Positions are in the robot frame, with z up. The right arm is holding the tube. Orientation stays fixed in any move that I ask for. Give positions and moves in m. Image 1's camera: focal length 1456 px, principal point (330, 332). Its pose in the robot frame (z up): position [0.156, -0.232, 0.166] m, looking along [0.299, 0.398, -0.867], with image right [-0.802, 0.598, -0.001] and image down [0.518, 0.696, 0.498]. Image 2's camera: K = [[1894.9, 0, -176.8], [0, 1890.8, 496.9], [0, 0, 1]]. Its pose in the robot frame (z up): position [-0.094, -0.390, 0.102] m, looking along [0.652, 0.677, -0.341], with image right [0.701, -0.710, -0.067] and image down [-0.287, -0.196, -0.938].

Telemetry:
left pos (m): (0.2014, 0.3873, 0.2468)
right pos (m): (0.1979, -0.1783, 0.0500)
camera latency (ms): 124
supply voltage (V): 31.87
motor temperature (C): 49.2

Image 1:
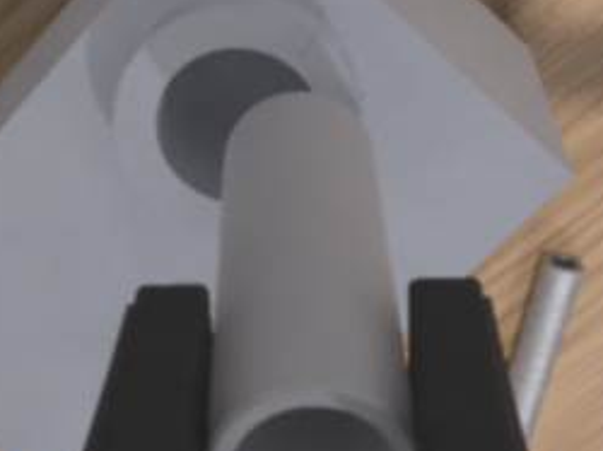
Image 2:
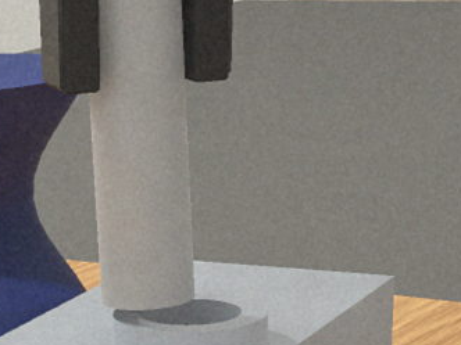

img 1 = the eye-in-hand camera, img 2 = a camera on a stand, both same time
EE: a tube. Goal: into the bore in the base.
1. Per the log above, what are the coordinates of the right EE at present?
(0.1979, -0.1783, 0.0500)
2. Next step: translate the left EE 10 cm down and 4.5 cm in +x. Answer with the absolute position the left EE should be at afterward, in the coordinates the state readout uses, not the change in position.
(0.2464, 0.3873, 0.1468)
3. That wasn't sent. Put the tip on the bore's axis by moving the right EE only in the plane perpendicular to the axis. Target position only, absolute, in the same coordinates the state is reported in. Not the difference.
(0.2017, -0.1853, 0.0500)
